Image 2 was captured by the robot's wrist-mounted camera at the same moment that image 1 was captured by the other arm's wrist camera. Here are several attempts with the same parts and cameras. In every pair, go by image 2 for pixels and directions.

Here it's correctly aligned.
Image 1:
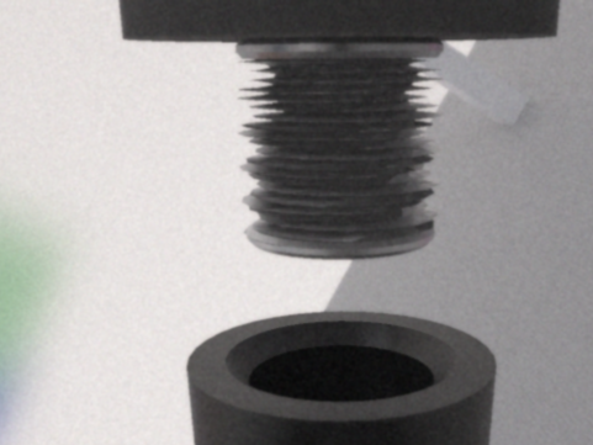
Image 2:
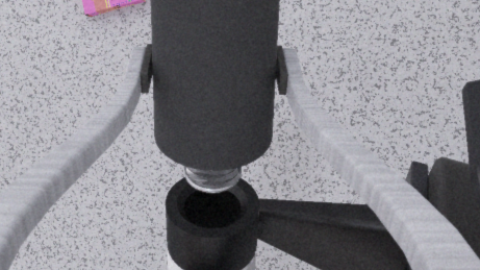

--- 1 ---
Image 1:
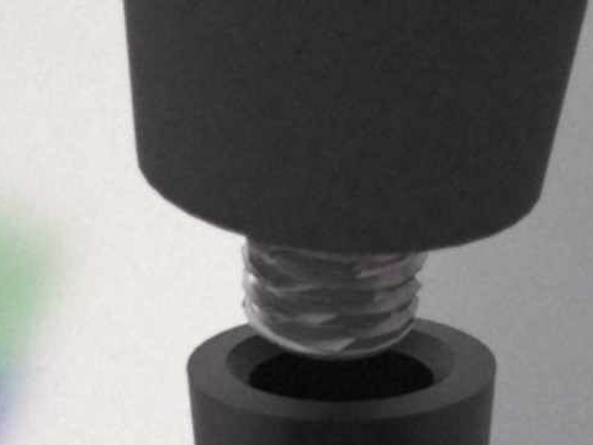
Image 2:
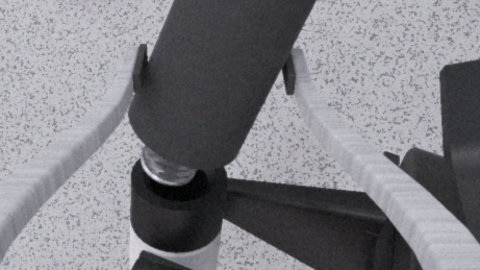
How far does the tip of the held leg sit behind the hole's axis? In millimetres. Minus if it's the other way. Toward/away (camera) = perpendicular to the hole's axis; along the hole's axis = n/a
0

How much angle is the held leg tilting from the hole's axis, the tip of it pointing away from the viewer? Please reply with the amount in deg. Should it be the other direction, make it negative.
1

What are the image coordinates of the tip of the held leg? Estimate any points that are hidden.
(166, 166)

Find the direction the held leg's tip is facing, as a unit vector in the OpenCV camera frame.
[-0.37, 0.80, 0.48]

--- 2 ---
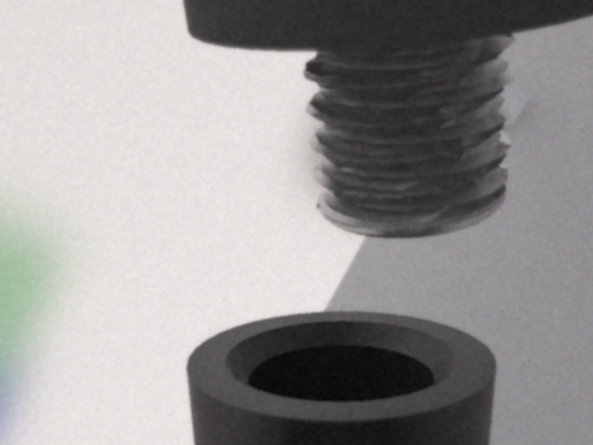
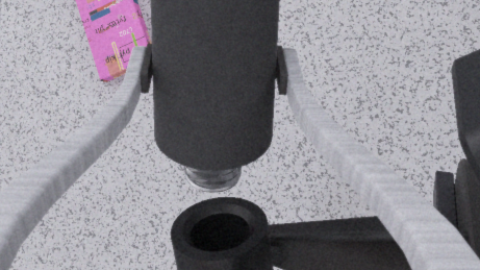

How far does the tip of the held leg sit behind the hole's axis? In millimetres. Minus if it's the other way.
6

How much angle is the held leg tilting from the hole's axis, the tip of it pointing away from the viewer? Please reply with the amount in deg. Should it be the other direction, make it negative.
9

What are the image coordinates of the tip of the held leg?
(212, 174)

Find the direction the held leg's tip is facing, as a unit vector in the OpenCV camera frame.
[-0.01, 0.87, 0.50]

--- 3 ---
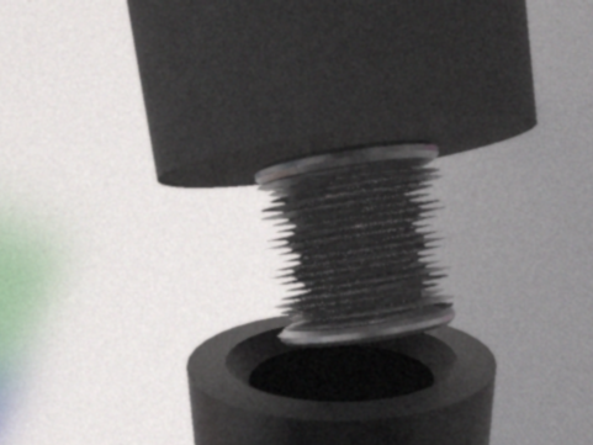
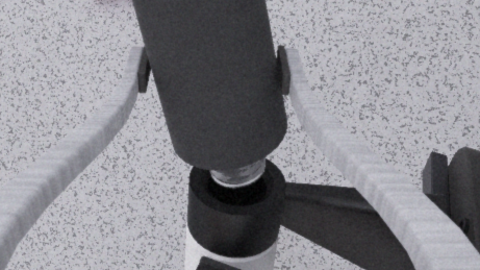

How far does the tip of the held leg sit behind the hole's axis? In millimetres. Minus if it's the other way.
2

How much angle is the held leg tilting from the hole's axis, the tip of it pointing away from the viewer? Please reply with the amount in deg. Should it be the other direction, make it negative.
5

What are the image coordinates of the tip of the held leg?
(238, 168)

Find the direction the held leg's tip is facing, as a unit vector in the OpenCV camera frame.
[0.19, 0.82, 0.53]

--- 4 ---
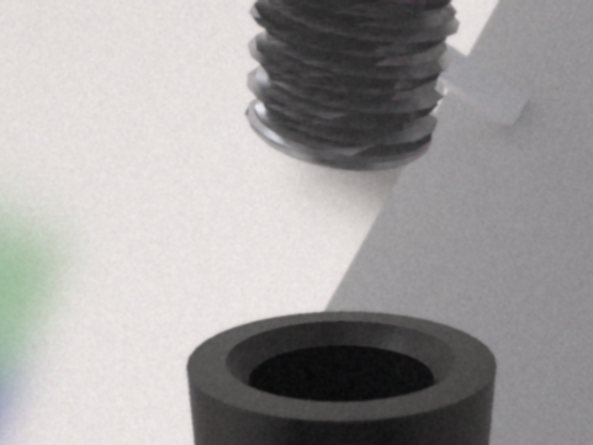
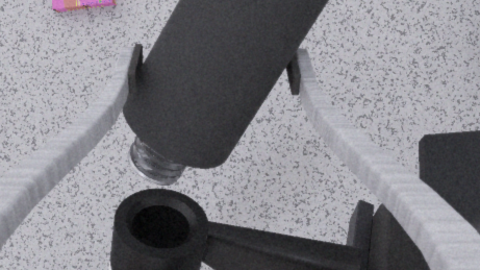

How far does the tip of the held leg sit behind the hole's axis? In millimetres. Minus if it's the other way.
1

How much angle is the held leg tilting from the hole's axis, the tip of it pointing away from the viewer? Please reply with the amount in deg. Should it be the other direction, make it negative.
-2

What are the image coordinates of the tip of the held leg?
(152, 165)

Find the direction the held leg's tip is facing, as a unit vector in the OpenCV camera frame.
[-0.47, 0.79, 0.40]

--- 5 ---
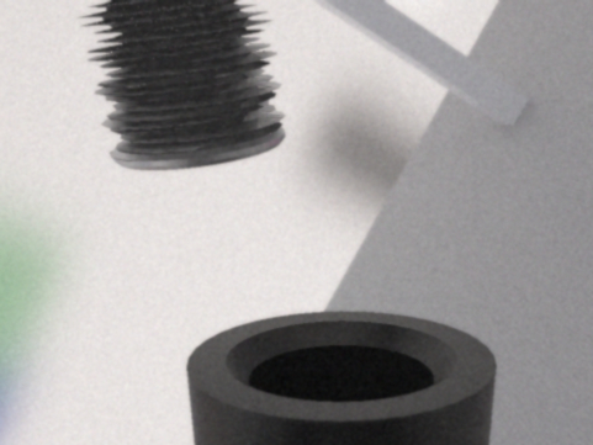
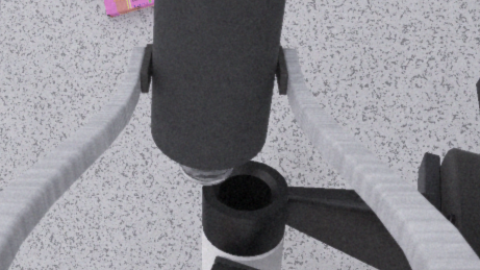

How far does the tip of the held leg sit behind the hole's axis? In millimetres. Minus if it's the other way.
-9

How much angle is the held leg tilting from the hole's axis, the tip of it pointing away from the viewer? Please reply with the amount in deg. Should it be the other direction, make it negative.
7

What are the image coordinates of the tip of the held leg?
(205, 165)

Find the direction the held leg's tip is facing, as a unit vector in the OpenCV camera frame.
[-0.06, 0.80, 0.59]
